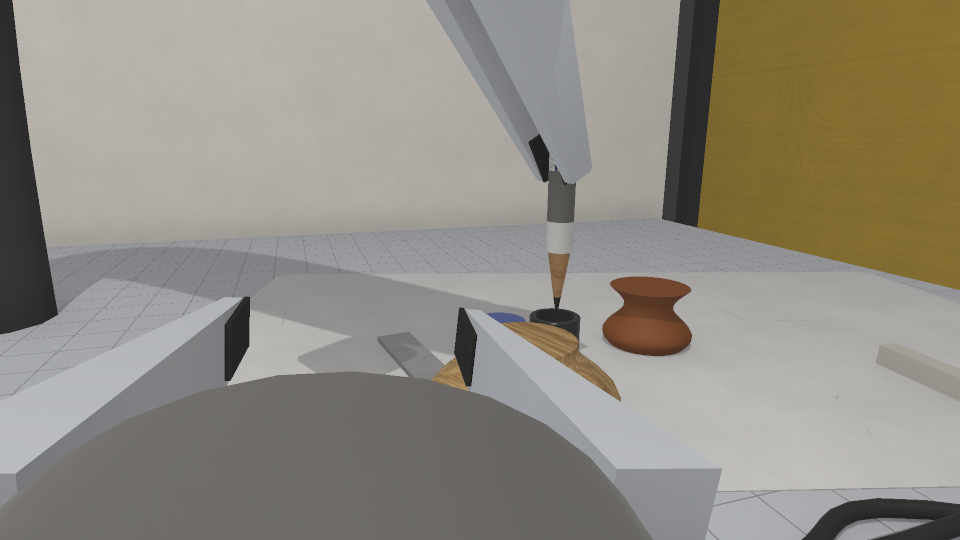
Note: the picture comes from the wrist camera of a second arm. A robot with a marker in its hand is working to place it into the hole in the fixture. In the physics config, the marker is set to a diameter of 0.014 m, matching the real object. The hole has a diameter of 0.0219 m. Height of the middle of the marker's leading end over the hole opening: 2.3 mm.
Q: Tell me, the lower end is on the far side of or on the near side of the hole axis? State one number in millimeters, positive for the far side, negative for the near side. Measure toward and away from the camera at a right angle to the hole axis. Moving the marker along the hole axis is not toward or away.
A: 1.3

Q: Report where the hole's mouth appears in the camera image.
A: (554, 315)

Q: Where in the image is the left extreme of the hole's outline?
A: (534, 314)

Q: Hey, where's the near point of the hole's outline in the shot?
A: (554, 322)

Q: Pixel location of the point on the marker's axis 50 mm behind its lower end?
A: (560, 219)

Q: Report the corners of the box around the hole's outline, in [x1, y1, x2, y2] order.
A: [534, 309, 575, 322]

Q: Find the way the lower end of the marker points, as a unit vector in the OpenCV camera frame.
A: [-0.01, 0.97, 0.24]

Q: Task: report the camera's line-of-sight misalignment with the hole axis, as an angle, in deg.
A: 72°

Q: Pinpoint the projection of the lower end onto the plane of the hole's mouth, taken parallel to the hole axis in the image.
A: (556, 314)

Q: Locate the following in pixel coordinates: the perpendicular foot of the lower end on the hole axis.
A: (555, 311)
